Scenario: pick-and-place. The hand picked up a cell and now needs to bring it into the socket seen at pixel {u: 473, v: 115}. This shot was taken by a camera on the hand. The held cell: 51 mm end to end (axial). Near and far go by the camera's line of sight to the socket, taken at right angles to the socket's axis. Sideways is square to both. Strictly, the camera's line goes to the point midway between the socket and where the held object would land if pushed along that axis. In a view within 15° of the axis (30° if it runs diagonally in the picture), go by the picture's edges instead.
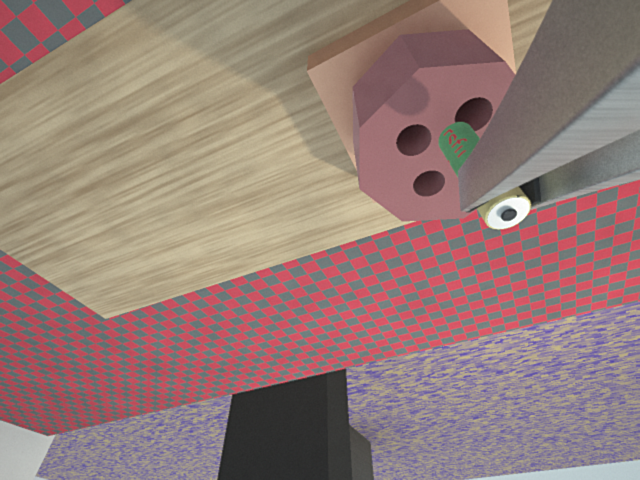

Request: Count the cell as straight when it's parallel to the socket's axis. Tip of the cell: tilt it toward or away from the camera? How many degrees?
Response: Away, 3°
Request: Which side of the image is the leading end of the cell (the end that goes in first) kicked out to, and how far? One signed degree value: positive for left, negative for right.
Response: 3°
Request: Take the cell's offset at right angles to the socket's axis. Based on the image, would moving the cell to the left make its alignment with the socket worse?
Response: Yes
